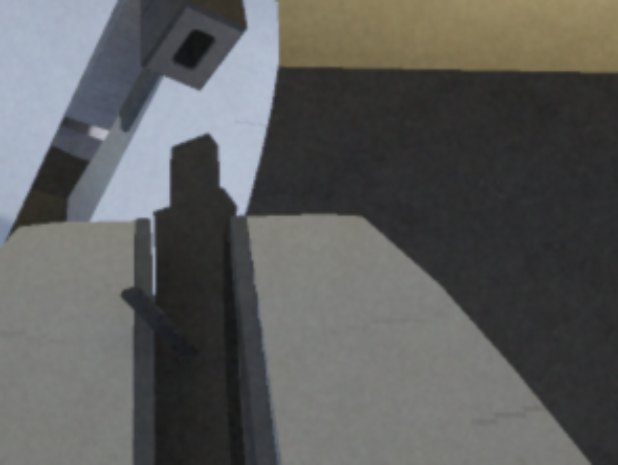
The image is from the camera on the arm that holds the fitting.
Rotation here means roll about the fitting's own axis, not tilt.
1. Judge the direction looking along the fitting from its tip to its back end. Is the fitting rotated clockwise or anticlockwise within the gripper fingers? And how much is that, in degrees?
28° clockwise
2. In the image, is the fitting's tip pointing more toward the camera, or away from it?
Away
